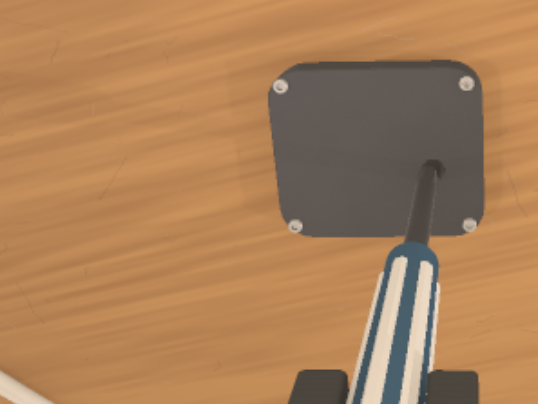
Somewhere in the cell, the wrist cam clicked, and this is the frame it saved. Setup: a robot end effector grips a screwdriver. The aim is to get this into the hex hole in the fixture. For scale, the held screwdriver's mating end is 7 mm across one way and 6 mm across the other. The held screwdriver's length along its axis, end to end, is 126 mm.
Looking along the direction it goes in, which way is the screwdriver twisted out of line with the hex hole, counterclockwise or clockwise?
It's twisted 21° clockwise out of line.
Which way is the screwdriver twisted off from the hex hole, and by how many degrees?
Clockwise, 21°
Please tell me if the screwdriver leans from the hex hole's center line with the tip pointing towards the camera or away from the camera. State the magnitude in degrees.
0°
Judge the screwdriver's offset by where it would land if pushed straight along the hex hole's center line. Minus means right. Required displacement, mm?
-1.5 mm
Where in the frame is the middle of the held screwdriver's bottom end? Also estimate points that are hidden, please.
(428, 173)
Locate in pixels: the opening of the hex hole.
(433, 170)
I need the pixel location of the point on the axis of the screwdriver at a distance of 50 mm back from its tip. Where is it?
(413, 261)
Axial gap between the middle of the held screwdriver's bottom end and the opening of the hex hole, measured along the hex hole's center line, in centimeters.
0.02 cm
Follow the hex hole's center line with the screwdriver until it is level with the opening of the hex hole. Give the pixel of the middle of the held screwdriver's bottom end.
(428, 172)
